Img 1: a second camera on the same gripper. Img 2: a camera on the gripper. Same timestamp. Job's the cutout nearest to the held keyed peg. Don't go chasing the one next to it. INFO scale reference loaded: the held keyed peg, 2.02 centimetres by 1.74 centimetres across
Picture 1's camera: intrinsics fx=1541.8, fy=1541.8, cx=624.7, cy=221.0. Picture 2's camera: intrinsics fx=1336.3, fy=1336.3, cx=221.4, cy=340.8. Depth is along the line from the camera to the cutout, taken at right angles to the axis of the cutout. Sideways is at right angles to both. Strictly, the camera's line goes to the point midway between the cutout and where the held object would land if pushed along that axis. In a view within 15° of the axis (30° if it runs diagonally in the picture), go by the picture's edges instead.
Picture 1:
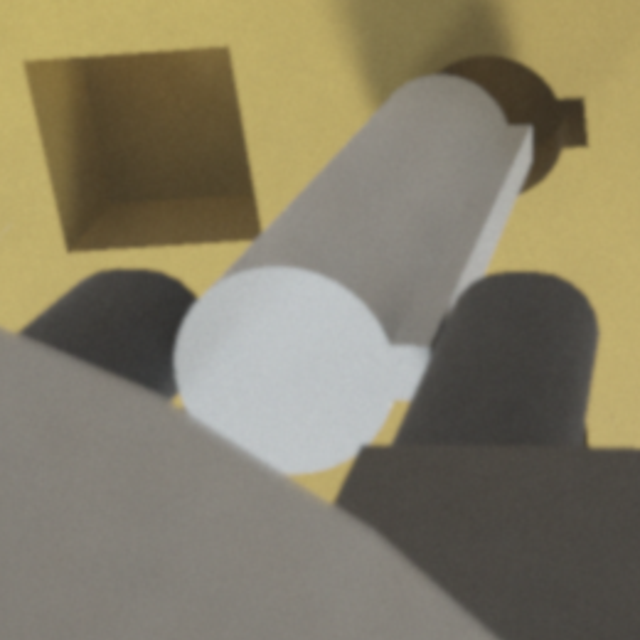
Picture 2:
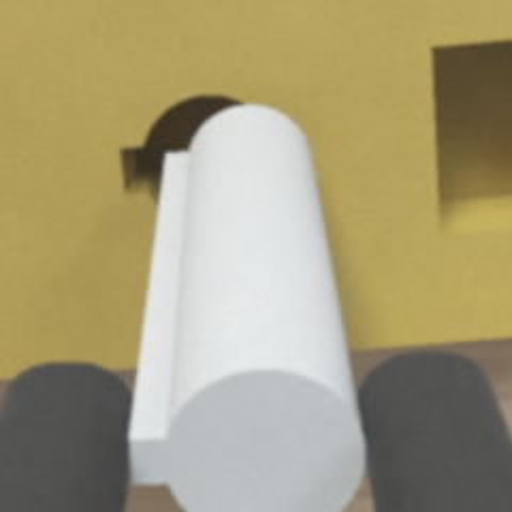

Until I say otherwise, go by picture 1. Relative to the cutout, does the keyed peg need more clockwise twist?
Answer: No.
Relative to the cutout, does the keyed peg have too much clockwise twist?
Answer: Yes.
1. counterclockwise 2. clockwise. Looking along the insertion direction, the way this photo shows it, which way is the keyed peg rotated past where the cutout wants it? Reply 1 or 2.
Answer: 2
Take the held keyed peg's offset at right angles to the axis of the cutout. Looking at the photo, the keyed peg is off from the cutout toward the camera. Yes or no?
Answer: No
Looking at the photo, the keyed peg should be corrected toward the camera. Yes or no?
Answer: Yes
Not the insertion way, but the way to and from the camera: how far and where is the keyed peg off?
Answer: 2.4 mm too far from the camera
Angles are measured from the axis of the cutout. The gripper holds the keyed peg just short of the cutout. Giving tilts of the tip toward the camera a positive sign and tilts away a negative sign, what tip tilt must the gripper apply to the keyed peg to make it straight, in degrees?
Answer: +5°
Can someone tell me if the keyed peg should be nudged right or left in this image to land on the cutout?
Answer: It should be nudged right.
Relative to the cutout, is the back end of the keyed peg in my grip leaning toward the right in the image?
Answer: No
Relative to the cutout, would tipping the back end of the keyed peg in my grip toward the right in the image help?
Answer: Yes
